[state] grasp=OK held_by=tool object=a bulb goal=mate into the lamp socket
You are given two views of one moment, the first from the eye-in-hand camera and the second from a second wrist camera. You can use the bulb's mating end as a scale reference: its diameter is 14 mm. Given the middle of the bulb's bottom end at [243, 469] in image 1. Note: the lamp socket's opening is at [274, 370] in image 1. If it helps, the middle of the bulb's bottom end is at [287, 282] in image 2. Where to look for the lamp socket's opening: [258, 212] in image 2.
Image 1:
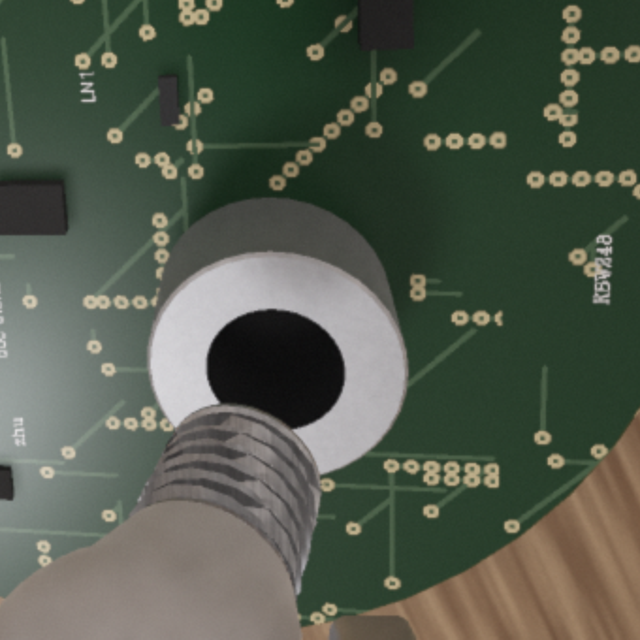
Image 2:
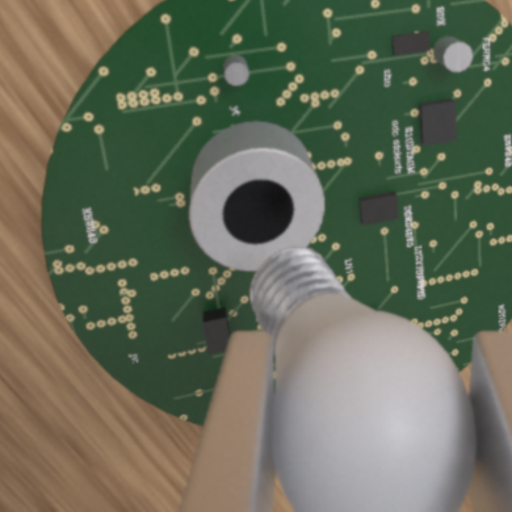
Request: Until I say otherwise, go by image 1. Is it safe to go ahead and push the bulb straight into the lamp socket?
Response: Not yet. Tilt the bulb's back end 12° right, pivoting on its leading end. Shift the bulb 3.0 mm right and 2.2 mm away from the camera. Then push it straight in.
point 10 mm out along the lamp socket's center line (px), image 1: [276, 426]
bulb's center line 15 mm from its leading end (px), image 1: [198, 590]
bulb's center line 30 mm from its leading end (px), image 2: [374, 427]
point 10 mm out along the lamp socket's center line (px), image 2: [263, 240]
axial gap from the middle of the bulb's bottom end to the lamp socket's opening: 20.1 mm
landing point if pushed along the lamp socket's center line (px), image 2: [274, 219]
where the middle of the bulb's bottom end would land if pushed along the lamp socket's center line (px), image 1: [245, 350]
